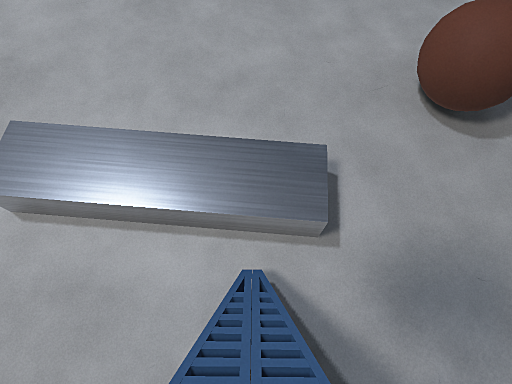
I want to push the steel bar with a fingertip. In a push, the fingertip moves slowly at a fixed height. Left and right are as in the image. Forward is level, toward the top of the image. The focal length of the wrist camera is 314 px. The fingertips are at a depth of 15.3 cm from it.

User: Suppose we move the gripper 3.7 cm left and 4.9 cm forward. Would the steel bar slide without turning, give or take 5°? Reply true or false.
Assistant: false

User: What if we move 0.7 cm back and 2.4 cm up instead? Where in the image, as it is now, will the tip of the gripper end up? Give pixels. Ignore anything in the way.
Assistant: (251, 293)

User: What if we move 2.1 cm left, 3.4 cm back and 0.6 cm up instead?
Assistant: (201, 365)

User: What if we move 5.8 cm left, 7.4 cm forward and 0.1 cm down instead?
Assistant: (153, 154)

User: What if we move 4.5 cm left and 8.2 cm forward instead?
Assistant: (176, 140)

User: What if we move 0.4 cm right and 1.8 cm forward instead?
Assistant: (260, 249)
